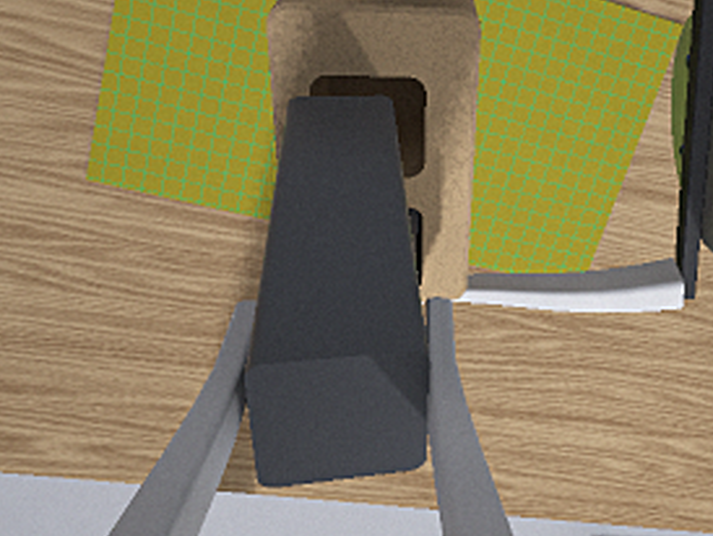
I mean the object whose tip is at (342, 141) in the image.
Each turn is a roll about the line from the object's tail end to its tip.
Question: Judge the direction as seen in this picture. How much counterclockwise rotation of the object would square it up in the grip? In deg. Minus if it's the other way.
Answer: 0
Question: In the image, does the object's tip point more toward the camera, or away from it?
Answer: Away
